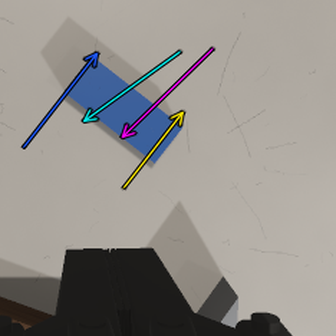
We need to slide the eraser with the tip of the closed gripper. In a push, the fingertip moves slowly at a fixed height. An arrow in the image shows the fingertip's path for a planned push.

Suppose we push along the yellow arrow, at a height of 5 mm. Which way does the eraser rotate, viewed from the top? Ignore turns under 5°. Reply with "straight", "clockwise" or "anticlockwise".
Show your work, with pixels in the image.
The push goes from (124, 187) to (182, 112).
In the image, it goes mostly up.
The center of mass is at (122, 108).
The push's line passes right of the center of mass.
Pushing up, right of the center of mass, turns it counterclockwise.
Answer: anticlockwise
